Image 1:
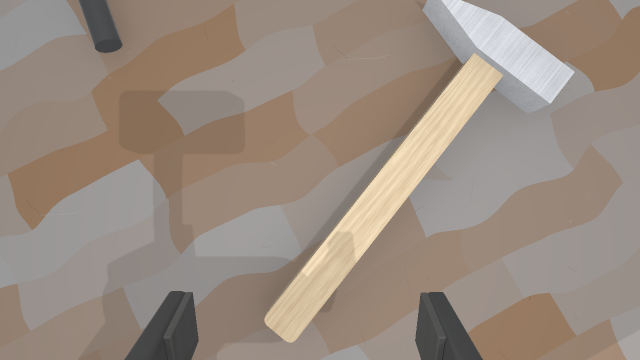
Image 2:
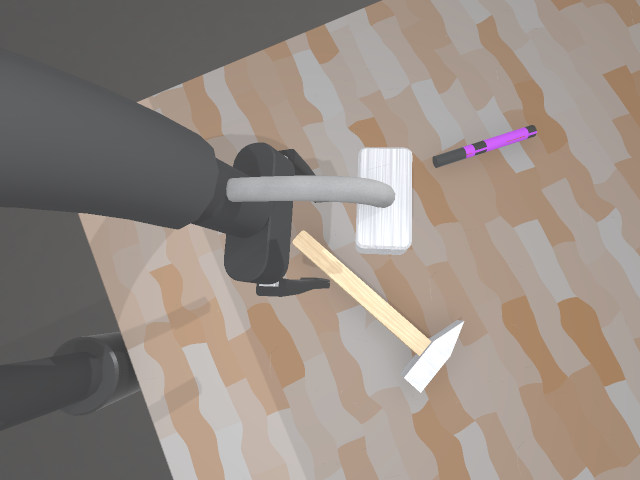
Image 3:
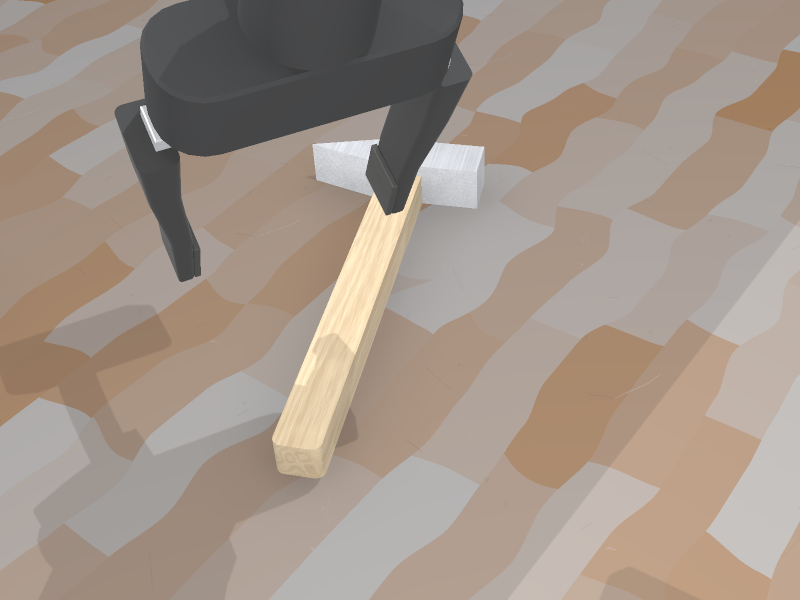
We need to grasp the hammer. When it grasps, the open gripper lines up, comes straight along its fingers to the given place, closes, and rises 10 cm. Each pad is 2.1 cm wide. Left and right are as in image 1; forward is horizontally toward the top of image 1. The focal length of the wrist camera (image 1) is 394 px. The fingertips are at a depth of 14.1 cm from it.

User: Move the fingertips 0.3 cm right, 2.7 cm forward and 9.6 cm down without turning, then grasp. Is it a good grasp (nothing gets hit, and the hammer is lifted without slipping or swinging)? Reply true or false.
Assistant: false

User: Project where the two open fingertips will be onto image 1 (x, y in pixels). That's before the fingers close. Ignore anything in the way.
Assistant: [251, 229] and [381, 229]

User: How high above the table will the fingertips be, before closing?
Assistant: 1.4 cm

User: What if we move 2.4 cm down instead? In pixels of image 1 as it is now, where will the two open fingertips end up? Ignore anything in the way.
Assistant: [213, 301] and [402, 301]

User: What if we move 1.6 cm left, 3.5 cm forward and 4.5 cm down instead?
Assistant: [192, 215] and [358, 216]

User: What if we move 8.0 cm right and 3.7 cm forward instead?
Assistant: [417, 211] and [632, 212]

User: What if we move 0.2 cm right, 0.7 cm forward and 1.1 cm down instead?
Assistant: [210, 288] and [414, 289]

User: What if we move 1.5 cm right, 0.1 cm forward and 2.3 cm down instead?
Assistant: [248, 298] and [438, 299]

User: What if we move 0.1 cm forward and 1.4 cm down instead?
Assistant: [206, 304] and [408, 304]

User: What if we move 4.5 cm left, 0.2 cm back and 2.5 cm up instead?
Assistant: [15, 346] and [285, 346]
